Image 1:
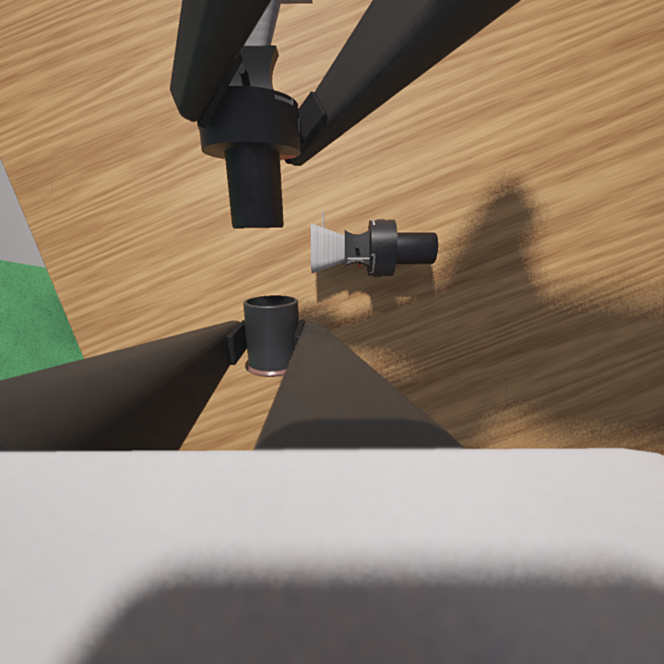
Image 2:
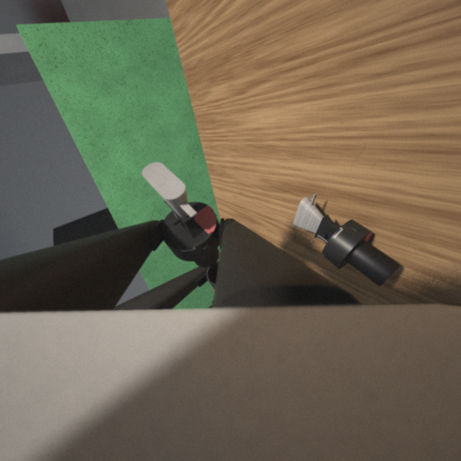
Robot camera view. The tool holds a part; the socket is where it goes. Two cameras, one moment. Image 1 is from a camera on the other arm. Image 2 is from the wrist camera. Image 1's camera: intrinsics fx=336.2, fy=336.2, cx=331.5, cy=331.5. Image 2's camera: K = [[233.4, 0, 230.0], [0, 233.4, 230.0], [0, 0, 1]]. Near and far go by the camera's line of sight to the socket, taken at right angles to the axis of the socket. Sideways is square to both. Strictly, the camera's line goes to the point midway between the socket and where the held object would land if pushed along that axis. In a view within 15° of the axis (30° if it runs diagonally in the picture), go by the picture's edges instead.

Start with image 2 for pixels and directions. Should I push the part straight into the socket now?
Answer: Not yet. Shift the part 2 mm right and 2 mm to the near side. Then guide it straight in.
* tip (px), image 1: (258, 228)
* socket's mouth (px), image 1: (270, 300)
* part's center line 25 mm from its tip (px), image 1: (252, 153)
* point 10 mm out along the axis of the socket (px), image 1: (269, 275)
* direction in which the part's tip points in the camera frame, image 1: [0.02, 0.95, 0.30]
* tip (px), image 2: (206, 255)
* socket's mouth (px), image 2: (219, 272)
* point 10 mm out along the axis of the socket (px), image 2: (216, 267)
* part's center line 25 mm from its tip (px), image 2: (196, 237)
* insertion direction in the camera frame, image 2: [0.18, 0.54, 0.82]
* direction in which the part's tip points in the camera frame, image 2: [0.19, 0.55, 0.81]
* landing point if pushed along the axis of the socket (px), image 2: (215, 271)
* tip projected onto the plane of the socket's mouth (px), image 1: (263, 301)
